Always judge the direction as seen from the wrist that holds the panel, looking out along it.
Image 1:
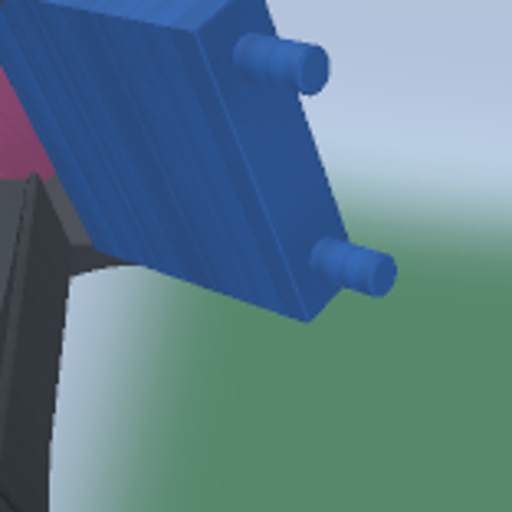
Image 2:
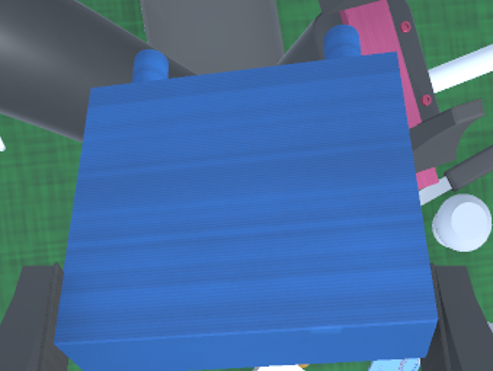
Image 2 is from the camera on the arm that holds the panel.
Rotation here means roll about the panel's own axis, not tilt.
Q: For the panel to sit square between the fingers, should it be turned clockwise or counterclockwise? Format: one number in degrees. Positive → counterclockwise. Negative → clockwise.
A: -9
